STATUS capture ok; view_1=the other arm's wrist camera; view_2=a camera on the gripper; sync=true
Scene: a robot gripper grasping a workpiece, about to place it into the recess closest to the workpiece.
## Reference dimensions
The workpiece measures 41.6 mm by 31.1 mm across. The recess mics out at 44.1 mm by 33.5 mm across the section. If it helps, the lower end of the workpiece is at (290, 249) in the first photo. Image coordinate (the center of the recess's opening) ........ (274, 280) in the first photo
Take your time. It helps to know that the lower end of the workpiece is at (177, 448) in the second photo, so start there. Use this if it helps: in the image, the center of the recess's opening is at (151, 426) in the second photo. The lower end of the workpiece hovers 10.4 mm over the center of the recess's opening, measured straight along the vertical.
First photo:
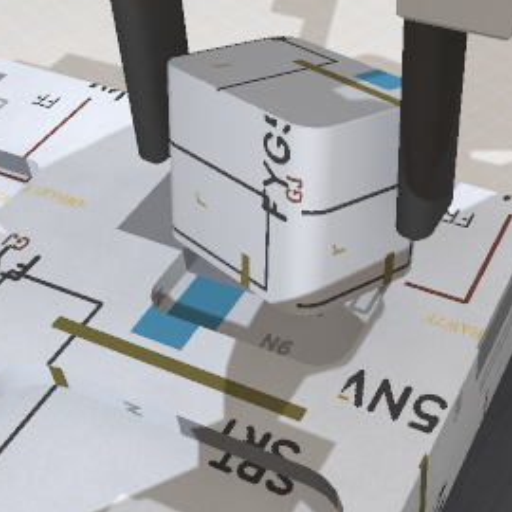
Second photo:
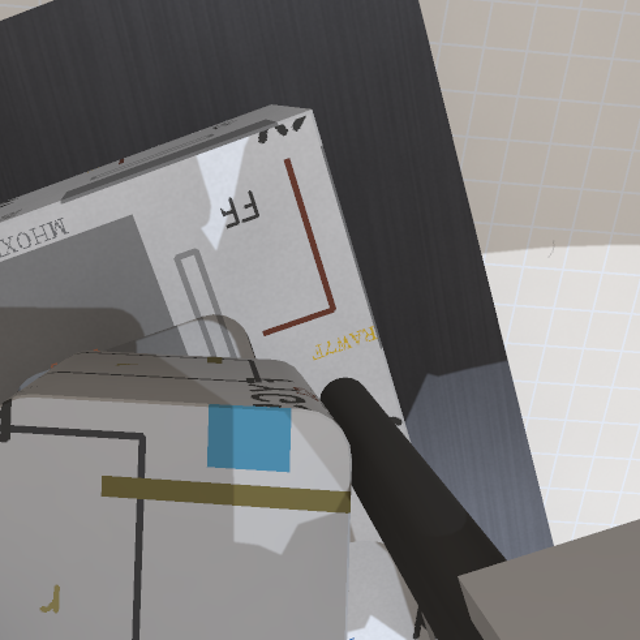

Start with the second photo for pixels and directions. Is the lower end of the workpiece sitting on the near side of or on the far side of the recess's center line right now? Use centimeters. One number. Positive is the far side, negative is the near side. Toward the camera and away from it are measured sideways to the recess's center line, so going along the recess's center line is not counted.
-0.1
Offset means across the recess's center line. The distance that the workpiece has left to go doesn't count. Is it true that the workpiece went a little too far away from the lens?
No
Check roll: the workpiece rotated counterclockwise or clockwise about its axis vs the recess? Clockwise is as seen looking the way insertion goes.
clockwise
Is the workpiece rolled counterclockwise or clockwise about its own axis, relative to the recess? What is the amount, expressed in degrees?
21° clockwise
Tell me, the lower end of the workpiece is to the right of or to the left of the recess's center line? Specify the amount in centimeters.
0.4 cm right
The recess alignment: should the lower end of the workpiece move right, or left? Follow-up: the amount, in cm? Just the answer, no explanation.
0.4 cm left
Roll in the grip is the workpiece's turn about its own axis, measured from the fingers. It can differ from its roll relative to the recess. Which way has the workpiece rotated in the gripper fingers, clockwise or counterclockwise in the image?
Clockwise
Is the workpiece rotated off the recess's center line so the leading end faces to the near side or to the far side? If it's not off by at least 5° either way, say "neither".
far side
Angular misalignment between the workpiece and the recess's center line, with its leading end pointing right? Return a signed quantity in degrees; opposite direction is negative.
6
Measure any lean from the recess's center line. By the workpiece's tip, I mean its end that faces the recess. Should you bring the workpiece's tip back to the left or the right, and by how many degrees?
The left, 6°
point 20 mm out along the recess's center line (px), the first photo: (265, 207)
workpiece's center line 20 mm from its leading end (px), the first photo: (294, 155)
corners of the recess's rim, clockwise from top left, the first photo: (223, 202), (406, 257), (335, 374), (138, 303)
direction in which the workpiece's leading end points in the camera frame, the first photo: [-0.06, 0.86, 0.50]
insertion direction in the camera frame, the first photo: [0.04, 0.70, 0.71]
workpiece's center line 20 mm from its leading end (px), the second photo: (169, 492)
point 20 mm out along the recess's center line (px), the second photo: (153, 492)
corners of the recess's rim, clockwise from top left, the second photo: (3, 385), (237, 304), (293, 464), (72, 537)
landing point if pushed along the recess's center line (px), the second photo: (174, 417)
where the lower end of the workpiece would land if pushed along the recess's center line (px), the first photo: (294, 286)
